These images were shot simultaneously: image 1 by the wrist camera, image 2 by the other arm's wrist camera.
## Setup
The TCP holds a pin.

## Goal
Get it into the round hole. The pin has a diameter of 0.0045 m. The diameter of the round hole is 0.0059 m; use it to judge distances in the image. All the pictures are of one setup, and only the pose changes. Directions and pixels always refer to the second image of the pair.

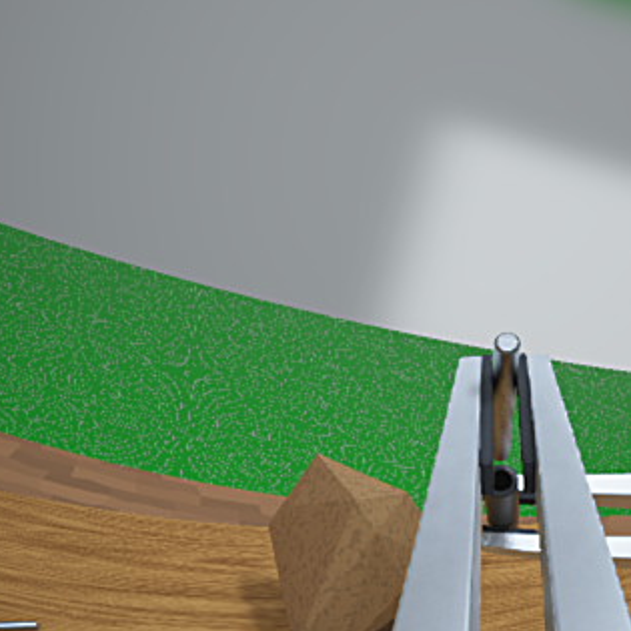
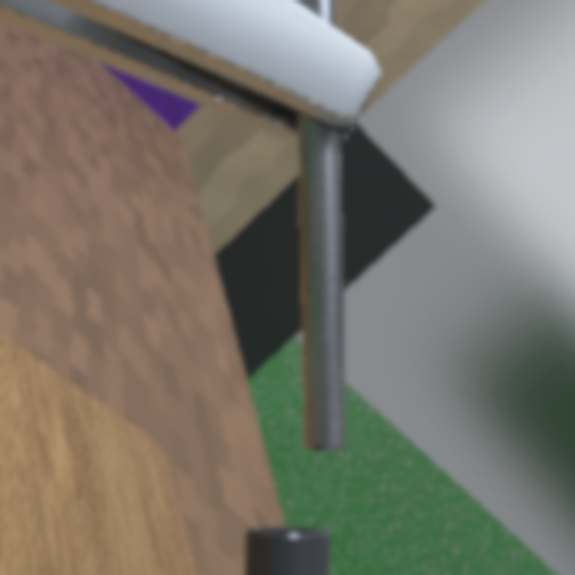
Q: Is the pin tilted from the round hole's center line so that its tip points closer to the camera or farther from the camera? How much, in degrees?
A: Farther, 2.7°
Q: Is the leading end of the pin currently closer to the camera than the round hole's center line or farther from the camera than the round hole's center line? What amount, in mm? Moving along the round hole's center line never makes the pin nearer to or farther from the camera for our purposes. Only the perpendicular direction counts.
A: Farther, 0.2 mm
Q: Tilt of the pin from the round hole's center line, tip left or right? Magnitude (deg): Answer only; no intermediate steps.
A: Right, 2.0°
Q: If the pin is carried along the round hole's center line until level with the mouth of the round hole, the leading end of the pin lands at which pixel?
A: (324, 530)
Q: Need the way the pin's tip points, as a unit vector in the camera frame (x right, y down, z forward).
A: [0.02, 1.00, 0.00]

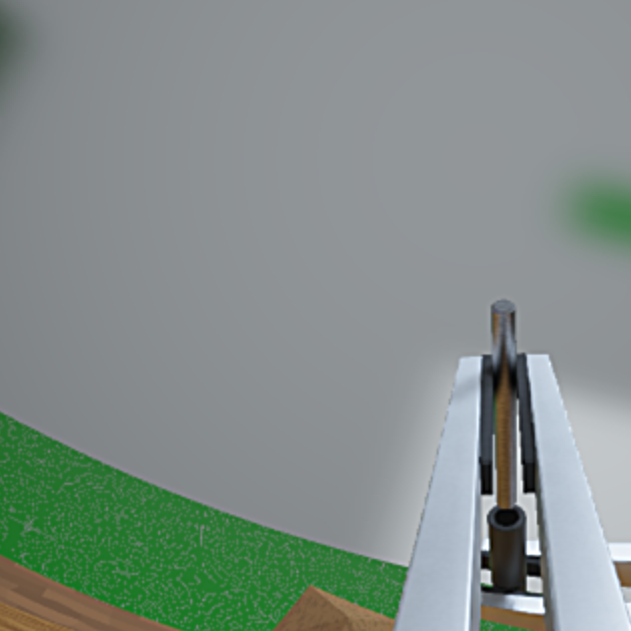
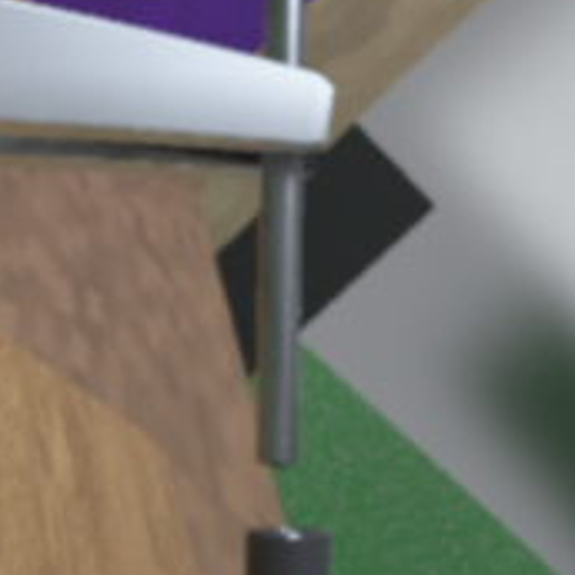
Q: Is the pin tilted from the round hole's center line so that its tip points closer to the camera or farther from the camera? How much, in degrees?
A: Farther, 0.8°
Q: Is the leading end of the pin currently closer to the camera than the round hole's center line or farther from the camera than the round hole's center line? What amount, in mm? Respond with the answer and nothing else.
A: Closer, 0.2 mm
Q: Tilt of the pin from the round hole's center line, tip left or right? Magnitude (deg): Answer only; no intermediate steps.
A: Left, 0.2°
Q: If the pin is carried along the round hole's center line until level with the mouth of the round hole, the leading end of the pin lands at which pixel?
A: (274, 529)
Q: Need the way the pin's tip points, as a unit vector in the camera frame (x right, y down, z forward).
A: [-0.02, 1.00, -0.03]

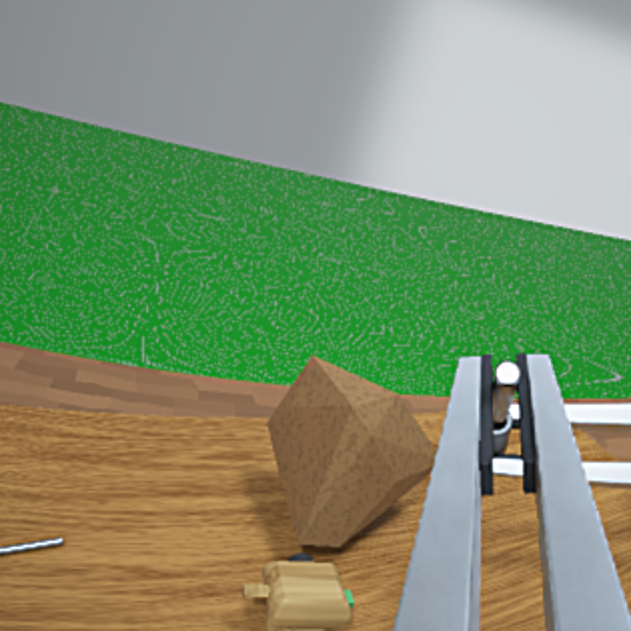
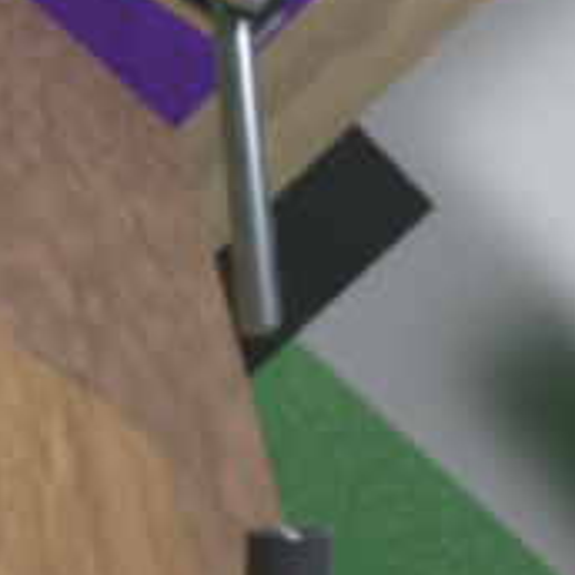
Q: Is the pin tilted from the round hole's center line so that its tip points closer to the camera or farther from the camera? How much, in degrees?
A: Farther, 0.2°
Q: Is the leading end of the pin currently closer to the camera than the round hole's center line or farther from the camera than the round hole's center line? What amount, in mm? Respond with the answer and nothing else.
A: Closer, 0.3 mm
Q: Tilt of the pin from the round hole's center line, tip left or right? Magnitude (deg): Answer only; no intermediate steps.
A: Right, 6.3°
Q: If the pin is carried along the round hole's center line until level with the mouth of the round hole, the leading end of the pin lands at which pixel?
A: (257, 529)
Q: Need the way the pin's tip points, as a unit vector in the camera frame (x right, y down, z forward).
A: [0.09, 0.99, -0.04]
